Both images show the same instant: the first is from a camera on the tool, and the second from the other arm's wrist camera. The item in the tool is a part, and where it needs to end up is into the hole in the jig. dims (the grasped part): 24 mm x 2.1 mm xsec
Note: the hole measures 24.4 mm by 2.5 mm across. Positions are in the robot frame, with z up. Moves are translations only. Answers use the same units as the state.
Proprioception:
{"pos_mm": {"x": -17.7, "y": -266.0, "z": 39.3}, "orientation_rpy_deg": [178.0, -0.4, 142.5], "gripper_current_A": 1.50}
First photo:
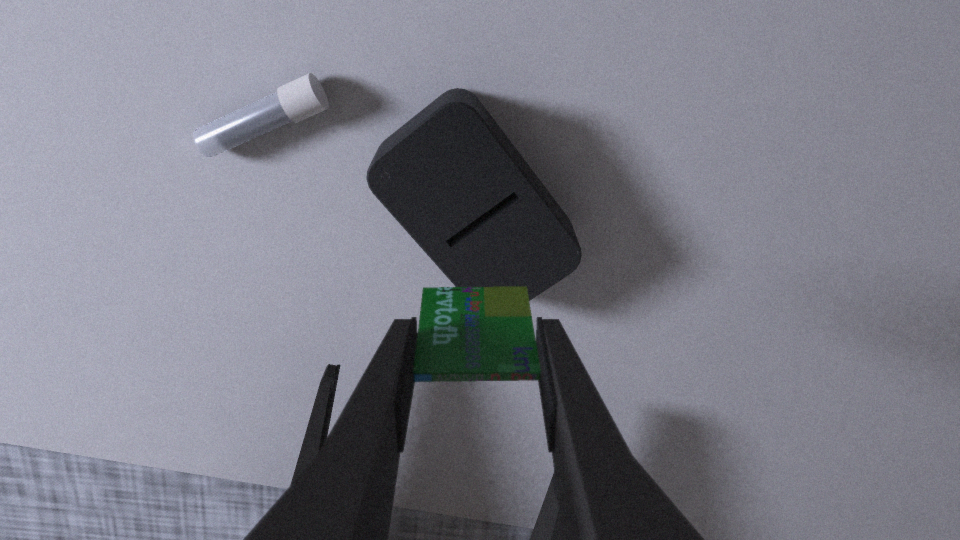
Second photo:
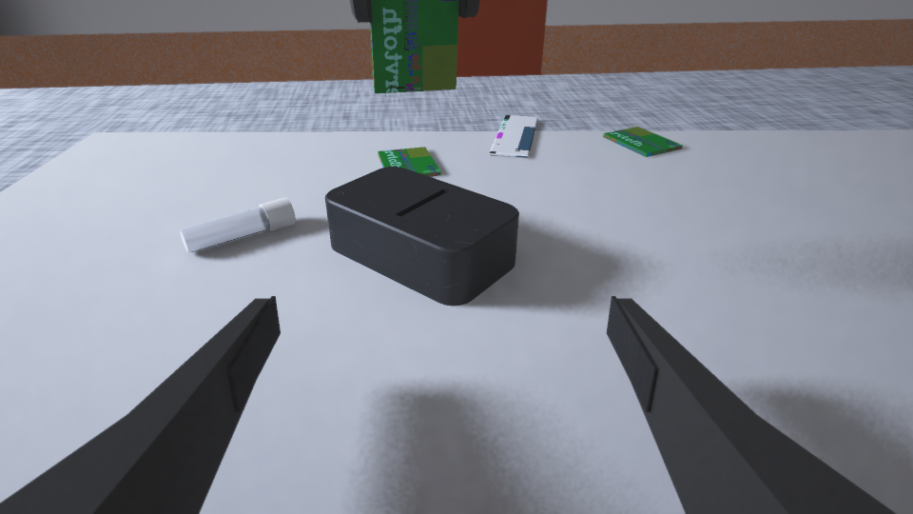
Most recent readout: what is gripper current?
1.50 A

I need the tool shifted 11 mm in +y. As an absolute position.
{"x": -17.7, "y": -255.0, "z": 39.3}
